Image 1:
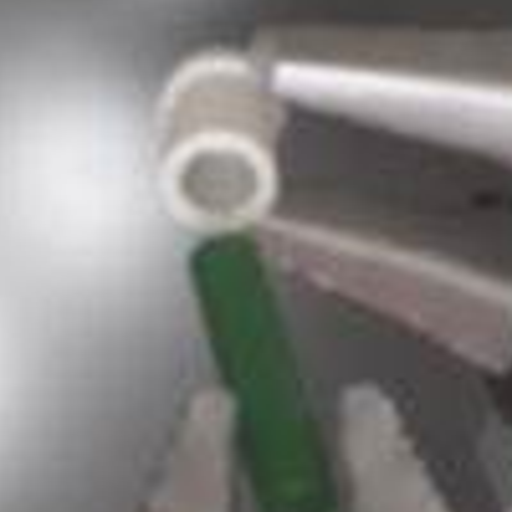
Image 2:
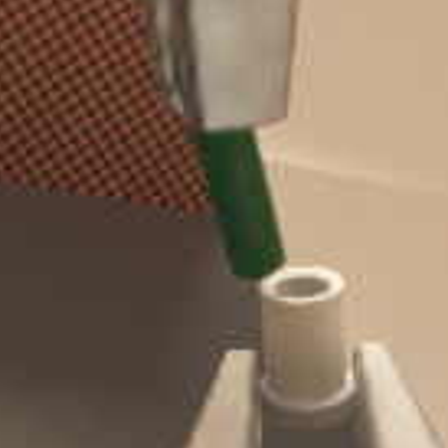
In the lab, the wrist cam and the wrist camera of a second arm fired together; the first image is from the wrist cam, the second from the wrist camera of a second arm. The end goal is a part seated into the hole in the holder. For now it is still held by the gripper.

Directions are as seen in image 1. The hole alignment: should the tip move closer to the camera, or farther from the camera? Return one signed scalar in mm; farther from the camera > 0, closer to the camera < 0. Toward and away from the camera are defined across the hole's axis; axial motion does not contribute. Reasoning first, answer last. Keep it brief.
Image 1: tip at (221, 252), hole at (218, 183)
Image 2: tip at (259, 266), hole at (301, 284)
Let g be the gap along the axis, d the offset away from image 1's camera, and s the offset to the right in image 1
s ≈ 0.6 mm
In image 1 it looks 8.5 mm out along the axis: 0.48 g + 0.88 d = 8.5
In image 2 it looks 3.3 mm out along the axis: 0.91 g - 0.12 d - 0.39 s = 3.3
Solving: g = 4.8 mm, d = 7.0 mm
So: -7.0
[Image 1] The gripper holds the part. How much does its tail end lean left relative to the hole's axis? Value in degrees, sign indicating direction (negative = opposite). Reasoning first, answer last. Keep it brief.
Tip at (221, 252)
30 mm back along its center line: (279, 438)
If it were straight, that would be at (216, 399)
The difference has a component of 64.5 px right
At about 9.22 px/mm, that's 64.5 / 9.22 = 7.0 mm
Its tail end leans asin(7.0 / 30) = 13° that way, so its tip points left
So: -13
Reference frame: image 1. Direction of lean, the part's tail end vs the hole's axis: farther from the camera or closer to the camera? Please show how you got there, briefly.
Tip at (221, 252)
30 mm back along its center line: (279, 438)
If it were straight, that would be at (216, 399)
The difference has a component of 45.9 px farther from the camera
At about 7.22 px/mm, that's 45.9 / 7.22 = 6.4 mm
Its tail end leans asin(6.4 / 30) = 12° that way, so its tip points closer to the camera
So: farther
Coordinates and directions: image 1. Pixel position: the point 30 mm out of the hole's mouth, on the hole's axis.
(213, 319)
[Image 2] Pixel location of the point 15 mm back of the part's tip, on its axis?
(239, 192)
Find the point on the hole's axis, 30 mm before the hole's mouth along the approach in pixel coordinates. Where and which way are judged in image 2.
(291, 108)
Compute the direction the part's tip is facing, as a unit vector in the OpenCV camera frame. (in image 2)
[0.19, 0.77, 0.62]
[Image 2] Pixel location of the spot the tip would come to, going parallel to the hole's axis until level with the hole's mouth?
(261, 292)
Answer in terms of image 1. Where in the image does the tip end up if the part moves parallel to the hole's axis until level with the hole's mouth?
(221, 232)
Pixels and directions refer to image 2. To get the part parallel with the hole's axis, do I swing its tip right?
no
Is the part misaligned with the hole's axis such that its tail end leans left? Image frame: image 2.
yes
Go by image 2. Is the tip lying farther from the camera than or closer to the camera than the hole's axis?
closer
